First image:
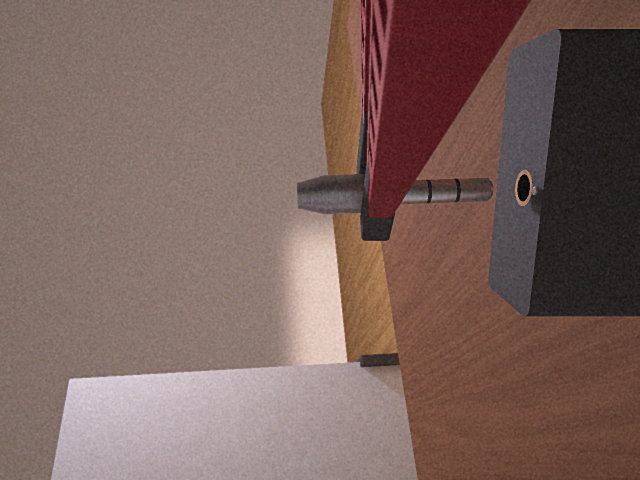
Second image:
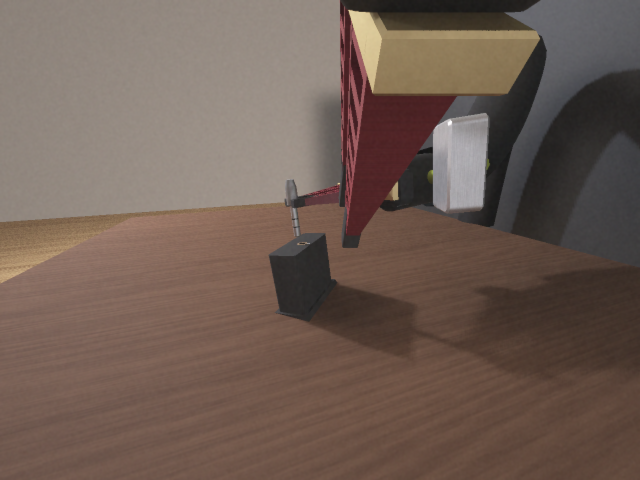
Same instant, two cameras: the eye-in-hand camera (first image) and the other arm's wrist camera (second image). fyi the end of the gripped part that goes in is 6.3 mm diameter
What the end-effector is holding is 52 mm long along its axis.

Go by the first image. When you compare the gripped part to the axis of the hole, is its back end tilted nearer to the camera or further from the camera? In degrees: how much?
Nearer, 2 degrees
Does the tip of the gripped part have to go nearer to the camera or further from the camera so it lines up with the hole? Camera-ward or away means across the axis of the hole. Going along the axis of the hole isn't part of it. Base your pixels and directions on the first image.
Nearer
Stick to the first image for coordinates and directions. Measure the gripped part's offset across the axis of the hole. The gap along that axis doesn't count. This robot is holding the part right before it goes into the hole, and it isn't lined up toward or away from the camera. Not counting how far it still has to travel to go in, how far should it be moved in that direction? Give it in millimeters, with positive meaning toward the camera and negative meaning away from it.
+3 mm
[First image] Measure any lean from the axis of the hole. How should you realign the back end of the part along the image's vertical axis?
Tilt it up
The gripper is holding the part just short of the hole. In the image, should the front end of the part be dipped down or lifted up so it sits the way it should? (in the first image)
down
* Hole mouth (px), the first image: (523, 187)
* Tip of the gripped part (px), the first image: (490, 189)
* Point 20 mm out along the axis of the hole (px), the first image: (446, 187)
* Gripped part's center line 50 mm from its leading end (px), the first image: (303, 195)
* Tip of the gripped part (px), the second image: (297, 236)
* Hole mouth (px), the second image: (302, 243)
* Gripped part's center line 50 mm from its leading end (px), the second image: (289, 181)
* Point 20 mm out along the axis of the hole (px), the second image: (299, 222)
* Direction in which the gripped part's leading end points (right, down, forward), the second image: [0.11, 0.94, 0.31]
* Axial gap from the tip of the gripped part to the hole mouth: 7 mm
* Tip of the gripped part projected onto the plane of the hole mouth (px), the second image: (298, 243)
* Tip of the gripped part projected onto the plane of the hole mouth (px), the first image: (517, 189)
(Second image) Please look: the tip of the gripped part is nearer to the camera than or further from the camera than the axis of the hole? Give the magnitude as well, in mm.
Further, 1 mm
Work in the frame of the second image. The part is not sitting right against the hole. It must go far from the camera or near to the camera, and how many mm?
Near to the camera, by 1 mm.
